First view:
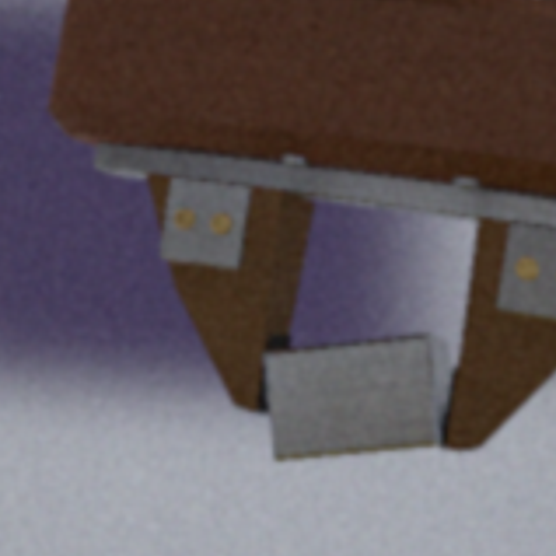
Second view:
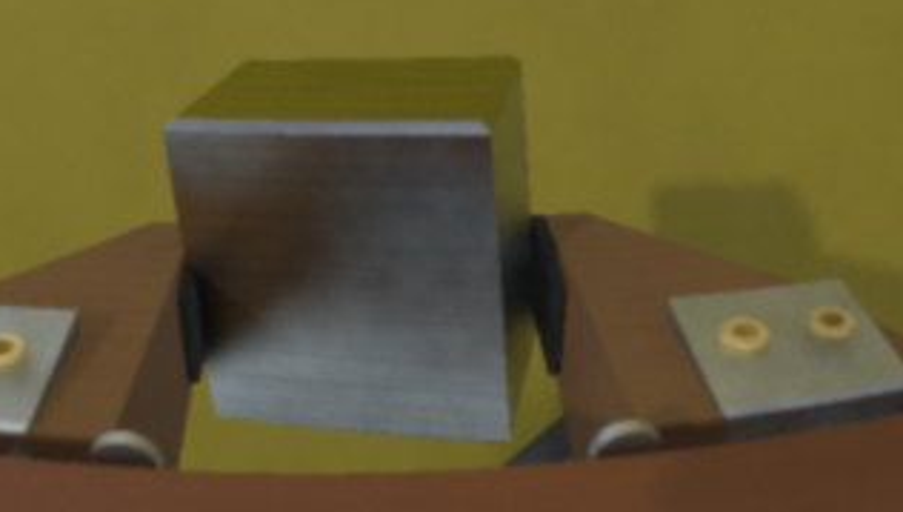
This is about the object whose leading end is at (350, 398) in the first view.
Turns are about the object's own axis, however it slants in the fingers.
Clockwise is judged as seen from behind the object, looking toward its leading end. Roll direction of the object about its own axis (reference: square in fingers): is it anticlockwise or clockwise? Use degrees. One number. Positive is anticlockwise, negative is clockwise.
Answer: -16.0
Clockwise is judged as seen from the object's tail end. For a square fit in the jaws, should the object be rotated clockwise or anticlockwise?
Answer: Anticlockwise
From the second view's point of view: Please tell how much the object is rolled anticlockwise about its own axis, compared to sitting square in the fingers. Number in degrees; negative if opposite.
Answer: -16.0
